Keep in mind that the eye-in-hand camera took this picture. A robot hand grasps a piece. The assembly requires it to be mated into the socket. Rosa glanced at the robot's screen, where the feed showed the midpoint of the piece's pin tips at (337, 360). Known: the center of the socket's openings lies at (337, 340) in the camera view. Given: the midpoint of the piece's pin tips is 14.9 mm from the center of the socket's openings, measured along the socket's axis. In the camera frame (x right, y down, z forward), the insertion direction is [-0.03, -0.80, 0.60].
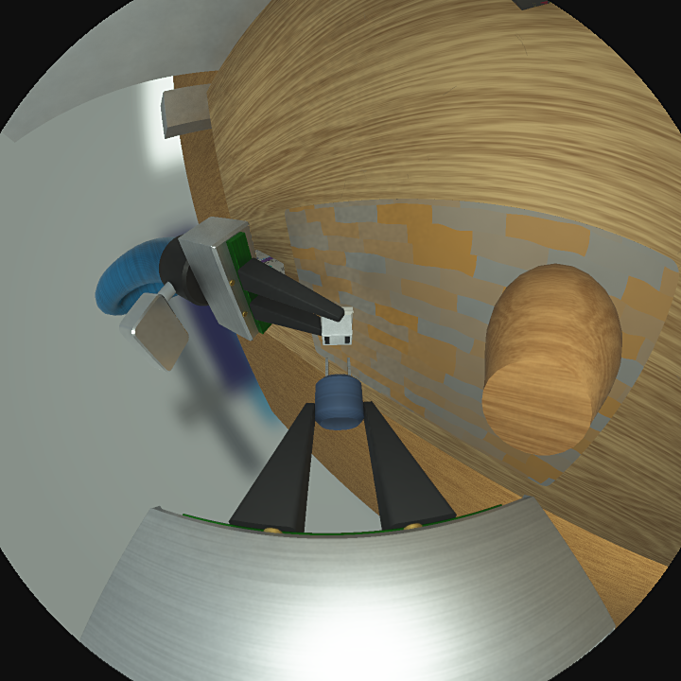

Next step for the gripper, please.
It's lined up and straight, so slide it straight in.
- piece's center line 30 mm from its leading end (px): (339, 407)
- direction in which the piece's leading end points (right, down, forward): [-0.03, -0.80, 0.60]
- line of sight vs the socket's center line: 53°
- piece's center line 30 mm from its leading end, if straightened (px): (339, 407)
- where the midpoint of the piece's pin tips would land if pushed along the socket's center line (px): (337, 340)
